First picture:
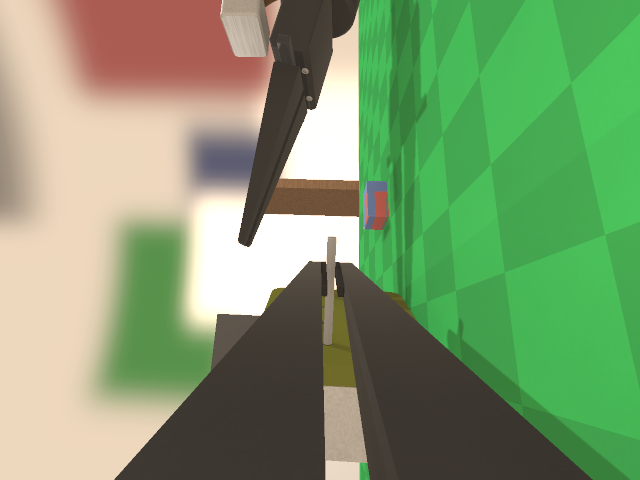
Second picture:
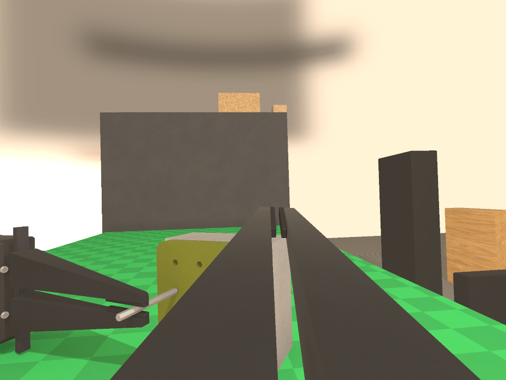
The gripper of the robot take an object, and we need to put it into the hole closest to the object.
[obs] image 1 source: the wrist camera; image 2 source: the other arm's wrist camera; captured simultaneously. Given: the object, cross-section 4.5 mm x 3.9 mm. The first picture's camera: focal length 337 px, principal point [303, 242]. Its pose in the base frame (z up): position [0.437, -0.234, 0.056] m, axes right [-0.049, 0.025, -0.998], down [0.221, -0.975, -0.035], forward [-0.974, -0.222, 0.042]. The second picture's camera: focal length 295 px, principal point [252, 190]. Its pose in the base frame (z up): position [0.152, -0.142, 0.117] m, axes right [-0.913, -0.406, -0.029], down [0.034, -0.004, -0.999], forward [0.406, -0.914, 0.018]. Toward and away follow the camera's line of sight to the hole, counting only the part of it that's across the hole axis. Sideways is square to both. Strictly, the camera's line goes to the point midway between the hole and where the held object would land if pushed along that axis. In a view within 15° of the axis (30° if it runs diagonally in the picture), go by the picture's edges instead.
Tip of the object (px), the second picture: [175, 290]
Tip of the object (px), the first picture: [327, 343]

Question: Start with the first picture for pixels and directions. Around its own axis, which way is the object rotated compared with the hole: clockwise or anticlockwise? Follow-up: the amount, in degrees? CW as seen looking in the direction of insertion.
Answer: Unclear from this view: probably between 18° clockwise and 28° anticlockwise. A closer look or another angle would help.
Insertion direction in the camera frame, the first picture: [-0.02, 0.97, 0.22]
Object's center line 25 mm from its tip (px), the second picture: [150, 302]

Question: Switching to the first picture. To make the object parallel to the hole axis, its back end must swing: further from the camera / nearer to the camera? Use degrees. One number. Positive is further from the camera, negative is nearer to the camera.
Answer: 0
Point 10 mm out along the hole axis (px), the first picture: [328, 323]
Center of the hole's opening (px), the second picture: [175, 290]
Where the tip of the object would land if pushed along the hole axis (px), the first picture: [327, 343]
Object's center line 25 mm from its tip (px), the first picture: [329, 293]
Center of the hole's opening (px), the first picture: [327, 343]

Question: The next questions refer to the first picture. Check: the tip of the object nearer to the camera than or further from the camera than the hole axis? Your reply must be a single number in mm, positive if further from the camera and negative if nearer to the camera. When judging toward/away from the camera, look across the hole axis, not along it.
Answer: 0.0
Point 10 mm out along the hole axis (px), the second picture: [166, 295]

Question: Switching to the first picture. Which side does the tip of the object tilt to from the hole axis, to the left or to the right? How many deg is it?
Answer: 0°
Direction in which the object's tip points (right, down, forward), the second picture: [0.41, 0.01, 0.91]
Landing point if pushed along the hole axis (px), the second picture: [175, 290]
